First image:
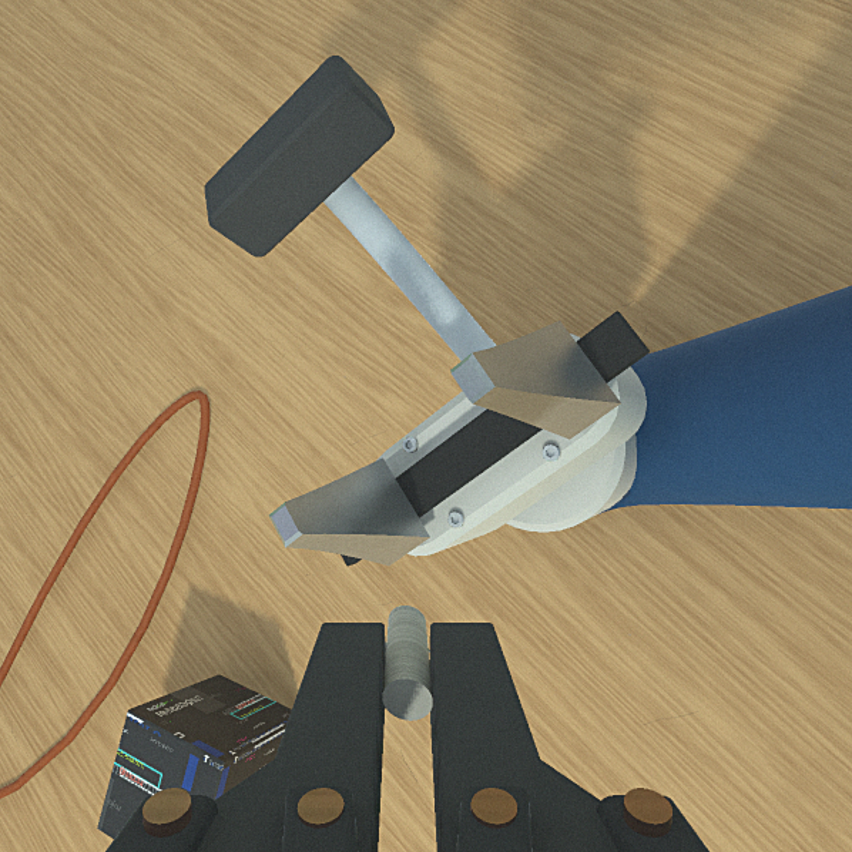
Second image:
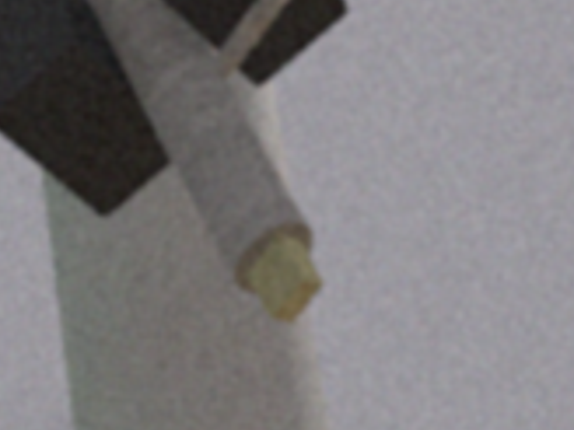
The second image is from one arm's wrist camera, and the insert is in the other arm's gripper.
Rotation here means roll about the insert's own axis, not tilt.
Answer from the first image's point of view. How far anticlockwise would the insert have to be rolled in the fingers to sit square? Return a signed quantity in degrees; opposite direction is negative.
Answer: 16.3
